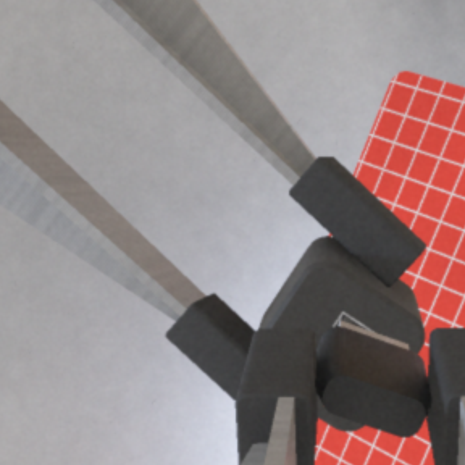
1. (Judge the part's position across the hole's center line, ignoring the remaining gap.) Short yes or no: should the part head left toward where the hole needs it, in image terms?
Yes

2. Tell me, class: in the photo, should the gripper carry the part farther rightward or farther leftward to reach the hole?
It should carry it farther leftward.

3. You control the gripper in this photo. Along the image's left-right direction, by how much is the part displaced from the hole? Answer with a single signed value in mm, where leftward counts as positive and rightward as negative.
-0.7 mm

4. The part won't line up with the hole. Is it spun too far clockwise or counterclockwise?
It's spun 14° too far counterclockwise.

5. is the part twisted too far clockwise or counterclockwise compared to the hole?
counterclockwise

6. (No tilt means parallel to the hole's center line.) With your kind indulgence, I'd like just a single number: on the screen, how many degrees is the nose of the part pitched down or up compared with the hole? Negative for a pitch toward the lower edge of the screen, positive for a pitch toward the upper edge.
+4°

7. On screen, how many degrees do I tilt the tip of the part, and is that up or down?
4°, down

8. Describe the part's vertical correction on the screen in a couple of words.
Move it down
